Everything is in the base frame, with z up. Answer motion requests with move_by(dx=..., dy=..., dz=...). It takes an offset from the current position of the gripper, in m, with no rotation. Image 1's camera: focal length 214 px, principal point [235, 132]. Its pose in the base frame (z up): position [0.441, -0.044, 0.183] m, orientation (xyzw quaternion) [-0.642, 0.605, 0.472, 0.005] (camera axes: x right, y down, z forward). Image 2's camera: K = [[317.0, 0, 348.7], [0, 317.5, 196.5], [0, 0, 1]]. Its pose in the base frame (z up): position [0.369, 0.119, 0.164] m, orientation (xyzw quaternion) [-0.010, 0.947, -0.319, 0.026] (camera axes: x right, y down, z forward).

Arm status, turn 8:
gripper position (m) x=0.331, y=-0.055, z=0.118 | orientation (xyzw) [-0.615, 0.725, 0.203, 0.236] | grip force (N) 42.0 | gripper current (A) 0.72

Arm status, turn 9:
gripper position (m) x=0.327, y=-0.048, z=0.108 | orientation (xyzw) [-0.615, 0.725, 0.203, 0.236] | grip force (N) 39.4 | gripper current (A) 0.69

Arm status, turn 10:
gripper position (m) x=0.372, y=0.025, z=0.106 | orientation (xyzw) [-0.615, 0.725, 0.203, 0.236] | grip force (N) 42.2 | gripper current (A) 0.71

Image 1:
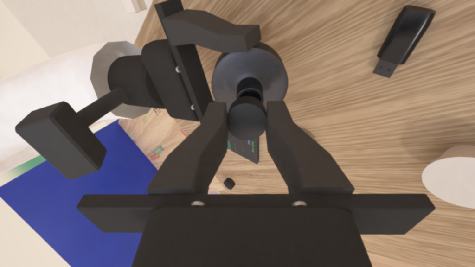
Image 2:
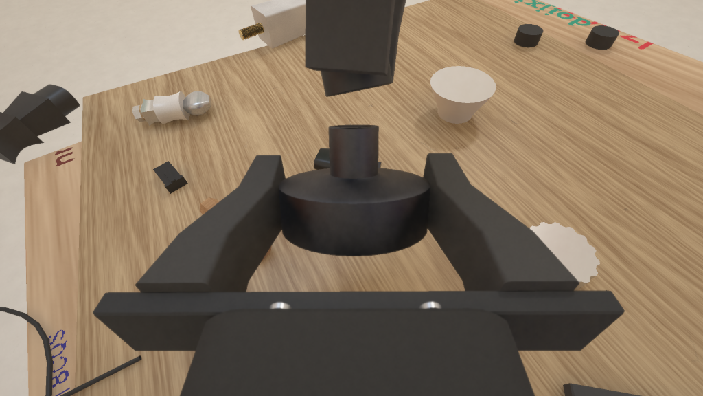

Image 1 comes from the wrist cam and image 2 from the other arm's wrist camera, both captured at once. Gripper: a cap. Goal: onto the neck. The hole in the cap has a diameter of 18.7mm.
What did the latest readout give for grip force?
42.2 N
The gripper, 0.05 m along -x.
move_by(dx=-0.050, dy=0.000, dz=0.000)
